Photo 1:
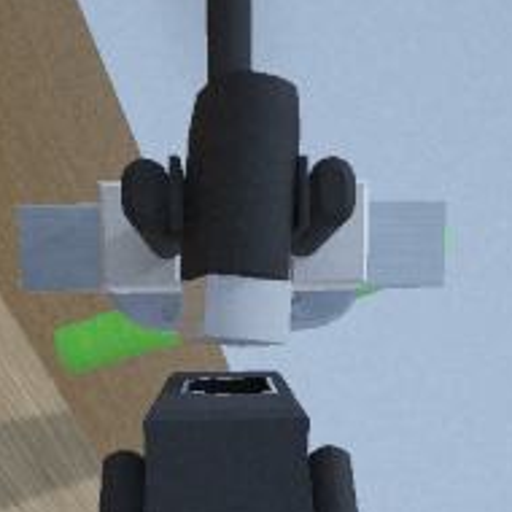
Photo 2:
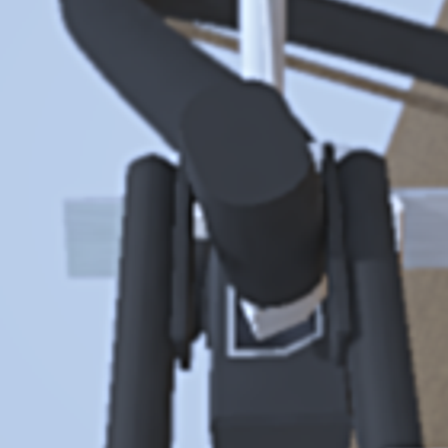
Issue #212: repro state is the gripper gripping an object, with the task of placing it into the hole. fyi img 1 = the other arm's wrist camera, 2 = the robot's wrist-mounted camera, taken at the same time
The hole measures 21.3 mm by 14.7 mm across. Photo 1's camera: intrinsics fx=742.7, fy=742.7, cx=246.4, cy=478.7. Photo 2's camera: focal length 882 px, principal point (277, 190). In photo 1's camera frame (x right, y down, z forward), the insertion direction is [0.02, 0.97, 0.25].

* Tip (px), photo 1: (227, 342)
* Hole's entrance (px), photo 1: (228, 385)
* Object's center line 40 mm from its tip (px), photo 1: (245, 106)
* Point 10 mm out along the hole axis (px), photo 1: (227, 329)
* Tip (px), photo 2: (273, 273)
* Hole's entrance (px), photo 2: (273, 297)
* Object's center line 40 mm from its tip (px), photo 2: (245, 145)
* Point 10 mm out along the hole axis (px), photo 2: (273, 266)
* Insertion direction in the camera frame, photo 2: [0.00, 0.62, 0.78]
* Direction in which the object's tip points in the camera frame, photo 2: [0.09, 0.51, 0.85]
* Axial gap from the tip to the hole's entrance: 7.7 mm
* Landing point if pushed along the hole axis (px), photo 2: (273, 296)
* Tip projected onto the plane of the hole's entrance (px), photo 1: (228, 385)

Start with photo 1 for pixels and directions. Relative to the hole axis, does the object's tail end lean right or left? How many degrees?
Right, 6 degrees

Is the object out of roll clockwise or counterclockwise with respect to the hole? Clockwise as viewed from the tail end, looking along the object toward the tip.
Counterclockwise

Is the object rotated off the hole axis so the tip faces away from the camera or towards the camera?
Towards

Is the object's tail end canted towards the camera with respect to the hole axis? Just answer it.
No
